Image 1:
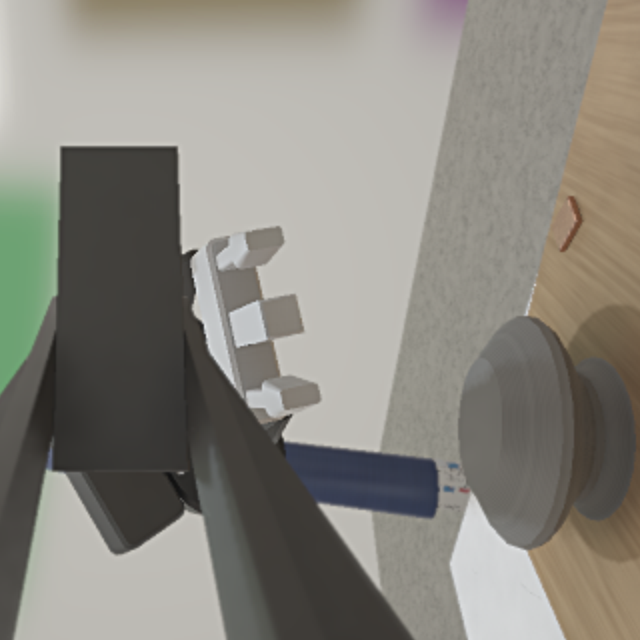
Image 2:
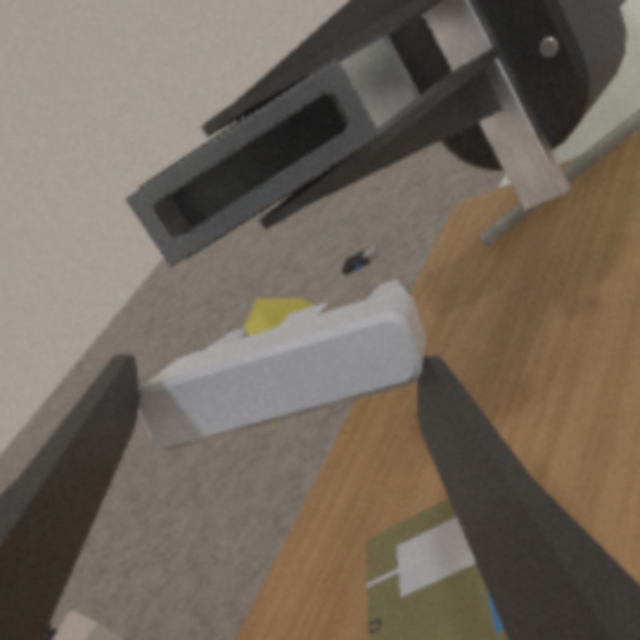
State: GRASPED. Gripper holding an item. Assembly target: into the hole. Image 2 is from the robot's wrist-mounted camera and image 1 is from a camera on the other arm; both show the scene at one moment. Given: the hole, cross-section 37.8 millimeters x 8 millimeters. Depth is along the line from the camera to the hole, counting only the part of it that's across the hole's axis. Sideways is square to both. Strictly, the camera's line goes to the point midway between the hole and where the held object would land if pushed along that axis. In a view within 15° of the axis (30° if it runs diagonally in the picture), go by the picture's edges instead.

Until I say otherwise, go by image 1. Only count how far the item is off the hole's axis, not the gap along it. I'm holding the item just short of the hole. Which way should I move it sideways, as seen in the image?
Left.
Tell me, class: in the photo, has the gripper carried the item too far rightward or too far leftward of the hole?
It has carried it too far rightward.
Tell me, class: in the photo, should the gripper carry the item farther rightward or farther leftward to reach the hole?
It should carry it farther leftward.
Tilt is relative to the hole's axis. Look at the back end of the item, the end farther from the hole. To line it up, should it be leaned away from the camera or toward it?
Toward it
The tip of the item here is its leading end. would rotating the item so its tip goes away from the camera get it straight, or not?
yes
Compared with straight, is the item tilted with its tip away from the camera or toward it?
It's tilted with its tip toward the camera.
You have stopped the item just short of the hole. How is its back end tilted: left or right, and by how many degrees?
Left, 10°
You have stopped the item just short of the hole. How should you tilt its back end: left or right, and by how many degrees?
Right, 10°
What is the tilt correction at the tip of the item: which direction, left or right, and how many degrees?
Left, 10°
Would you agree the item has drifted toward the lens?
No
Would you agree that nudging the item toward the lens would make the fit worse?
No
